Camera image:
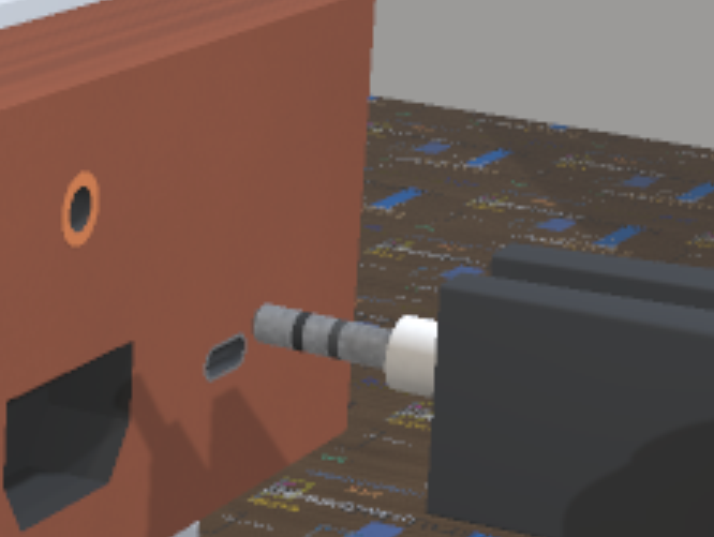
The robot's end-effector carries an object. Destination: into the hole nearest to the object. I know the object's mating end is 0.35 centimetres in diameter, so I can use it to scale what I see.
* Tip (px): (258, 321)
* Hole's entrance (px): (80, 209)
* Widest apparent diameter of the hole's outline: 47 px
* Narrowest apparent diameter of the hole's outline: 21 px
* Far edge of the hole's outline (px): (90, 211)
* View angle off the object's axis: 65 degrees
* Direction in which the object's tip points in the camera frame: [-0.89, -0.18, 0.42]
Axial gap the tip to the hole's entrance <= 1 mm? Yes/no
No
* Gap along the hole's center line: 18.4 mm
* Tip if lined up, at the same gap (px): (263, 241)
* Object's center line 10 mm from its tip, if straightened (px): (360, 340)
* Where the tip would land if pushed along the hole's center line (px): (76, 288)
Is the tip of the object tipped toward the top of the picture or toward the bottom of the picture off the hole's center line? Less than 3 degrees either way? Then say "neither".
neither
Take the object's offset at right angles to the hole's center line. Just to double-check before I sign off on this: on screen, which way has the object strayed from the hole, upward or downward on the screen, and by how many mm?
Downward, 7.1 mm
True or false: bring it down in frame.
False
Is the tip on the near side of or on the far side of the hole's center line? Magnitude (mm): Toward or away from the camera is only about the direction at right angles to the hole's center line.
2.1 mm to the far side
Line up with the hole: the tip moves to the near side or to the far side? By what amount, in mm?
2.1 mm to the near side
